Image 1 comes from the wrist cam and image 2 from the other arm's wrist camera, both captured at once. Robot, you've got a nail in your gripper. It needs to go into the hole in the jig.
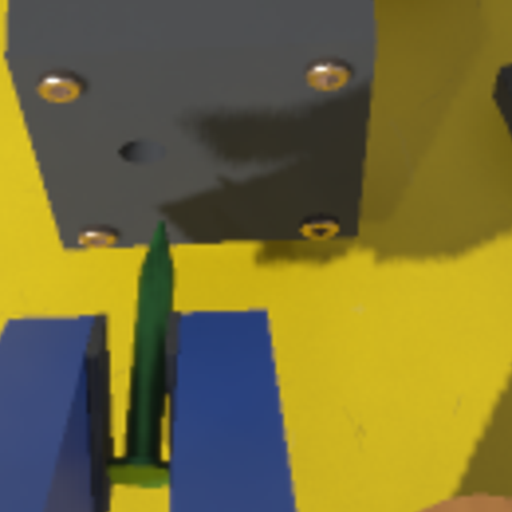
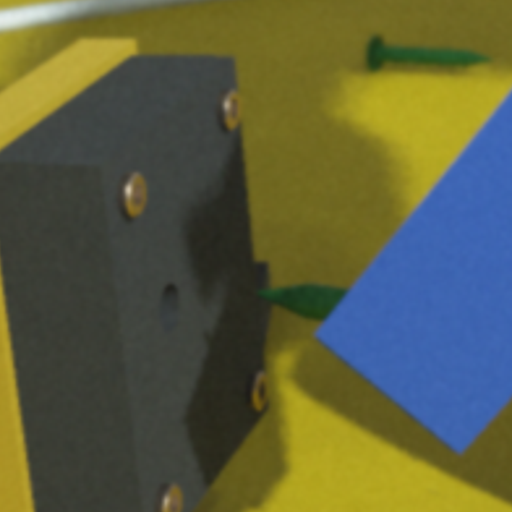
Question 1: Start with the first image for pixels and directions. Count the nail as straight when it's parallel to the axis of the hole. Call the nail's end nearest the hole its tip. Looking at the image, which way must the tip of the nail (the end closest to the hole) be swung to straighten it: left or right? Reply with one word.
left

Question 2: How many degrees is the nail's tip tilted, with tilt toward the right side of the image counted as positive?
5°

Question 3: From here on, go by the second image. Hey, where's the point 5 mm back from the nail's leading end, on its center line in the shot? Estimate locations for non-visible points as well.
(296, 299)

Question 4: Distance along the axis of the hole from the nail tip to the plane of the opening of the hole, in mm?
10.8 mm

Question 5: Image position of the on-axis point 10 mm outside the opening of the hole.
(246, 314)

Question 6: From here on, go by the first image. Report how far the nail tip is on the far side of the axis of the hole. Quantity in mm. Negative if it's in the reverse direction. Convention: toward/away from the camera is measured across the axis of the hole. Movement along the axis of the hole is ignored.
-1.9

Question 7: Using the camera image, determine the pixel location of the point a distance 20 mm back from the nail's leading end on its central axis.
(148, 381)

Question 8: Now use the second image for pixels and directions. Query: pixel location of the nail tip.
(258, 293)

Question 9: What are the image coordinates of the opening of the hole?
(169, 308)

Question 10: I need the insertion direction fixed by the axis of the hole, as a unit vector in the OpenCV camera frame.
[-0.91, -0.02, 0.41]

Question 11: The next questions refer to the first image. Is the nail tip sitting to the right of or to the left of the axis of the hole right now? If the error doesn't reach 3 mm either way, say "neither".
neither

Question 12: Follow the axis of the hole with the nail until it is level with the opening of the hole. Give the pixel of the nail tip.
(160, 144)

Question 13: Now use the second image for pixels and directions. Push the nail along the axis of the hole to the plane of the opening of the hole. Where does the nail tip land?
(175, 287)

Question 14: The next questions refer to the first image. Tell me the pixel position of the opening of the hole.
(142, 152)

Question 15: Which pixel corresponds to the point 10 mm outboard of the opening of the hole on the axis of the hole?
(143, 223)

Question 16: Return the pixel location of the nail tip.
(161, 222)

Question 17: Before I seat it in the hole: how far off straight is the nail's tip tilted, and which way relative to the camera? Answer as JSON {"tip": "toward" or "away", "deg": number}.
{"tip": "toward", "deg": 3}

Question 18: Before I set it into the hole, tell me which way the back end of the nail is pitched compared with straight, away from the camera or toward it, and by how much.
Away from the camera by 3°

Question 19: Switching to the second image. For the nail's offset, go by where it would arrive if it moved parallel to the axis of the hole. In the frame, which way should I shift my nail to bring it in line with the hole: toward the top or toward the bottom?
bottom

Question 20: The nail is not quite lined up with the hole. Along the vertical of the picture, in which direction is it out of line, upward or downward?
Upward

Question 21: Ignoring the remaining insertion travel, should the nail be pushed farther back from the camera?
No.

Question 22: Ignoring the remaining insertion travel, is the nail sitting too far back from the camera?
Yes.
